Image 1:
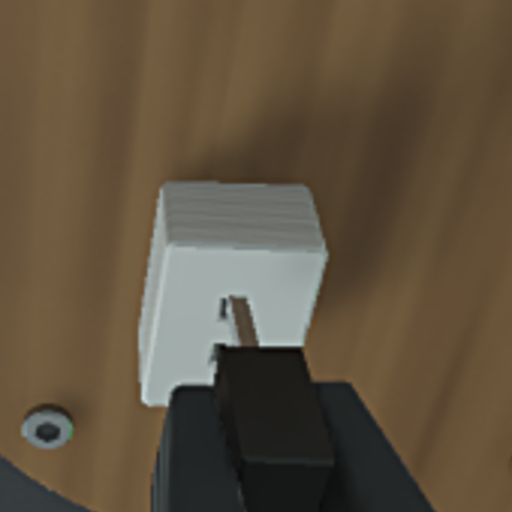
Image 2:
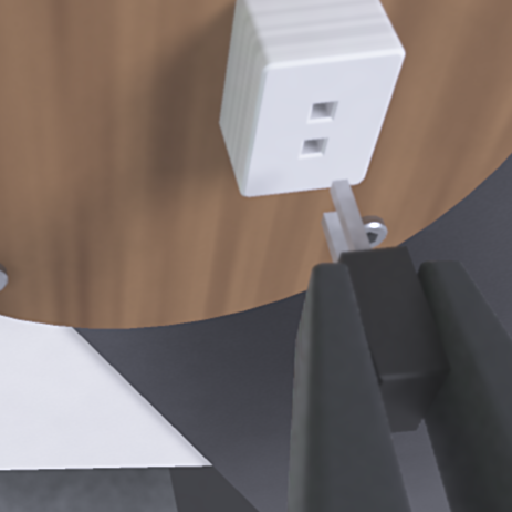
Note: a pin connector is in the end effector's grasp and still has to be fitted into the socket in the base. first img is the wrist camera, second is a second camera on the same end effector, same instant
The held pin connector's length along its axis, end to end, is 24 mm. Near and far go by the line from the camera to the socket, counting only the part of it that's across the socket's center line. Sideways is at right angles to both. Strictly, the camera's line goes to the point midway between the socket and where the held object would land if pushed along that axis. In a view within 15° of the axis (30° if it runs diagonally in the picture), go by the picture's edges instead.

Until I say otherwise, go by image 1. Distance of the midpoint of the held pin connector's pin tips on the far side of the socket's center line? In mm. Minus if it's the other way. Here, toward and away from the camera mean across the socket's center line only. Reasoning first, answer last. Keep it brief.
Image 1: tip at x=232, y=327, socket at x=228, y=333
Image 2: tip at x=334, y=201, socket at x=317, y=130
Let g be the gap along the axis, d the offset away from image 1's camera, and s the offset to the right in image 1
s ≈ 0.3 mm
In image 1 it looks -0.4 mm out along the axis: 0.59 g + 0.81 d = -0.4
In image 2 it looks 7.4 mm out along the axis: 0.75 g - 0.65 d - 0.09 s = 7.4
Solving: g = 5.8 mm, d = -4.7 mm
Answer: -4.7

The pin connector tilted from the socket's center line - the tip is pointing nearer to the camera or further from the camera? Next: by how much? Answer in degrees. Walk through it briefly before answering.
If it were straight, the pin connector would be seen about 36° from end-on
It's seen about 35° from end-on
Its back end leans 36 - 35 = 1° nearer to the camera, so its tip points further from the camera
Answer: 1° further

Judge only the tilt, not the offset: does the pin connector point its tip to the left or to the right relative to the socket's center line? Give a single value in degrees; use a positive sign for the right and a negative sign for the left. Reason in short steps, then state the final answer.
Tip at x=232, y=327
20 mm back along its center line: x=265, y=479
If it were straight, that would be at x=255, y=482
The difference has a component of 10.6 px to the right
At about 14.32 px/mm, that's 10.6 / 14.32 = 0.7 mm
Its back end leans asin(0.7 / 20) = 2° that way, so its tip points to the left
Answer: -2

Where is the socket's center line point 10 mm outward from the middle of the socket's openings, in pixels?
x=238, y=399

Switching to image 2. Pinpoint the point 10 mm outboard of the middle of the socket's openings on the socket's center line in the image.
x=345, y=202

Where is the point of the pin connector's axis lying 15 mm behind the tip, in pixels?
x=372, y=320

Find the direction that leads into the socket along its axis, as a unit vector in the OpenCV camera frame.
[-0.09, -0.82, 0.57]

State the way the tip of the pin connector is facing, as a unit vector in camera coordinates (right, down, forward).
[-0.06, -0.83, 0.56]

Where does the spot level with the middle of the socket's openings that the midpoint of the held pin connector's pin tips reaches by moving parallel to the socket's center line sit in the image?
x=318, y=161

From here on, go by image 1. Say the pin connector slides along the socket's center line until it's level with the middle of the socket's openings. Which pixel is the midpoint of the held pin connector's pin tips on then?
x=226, y=291
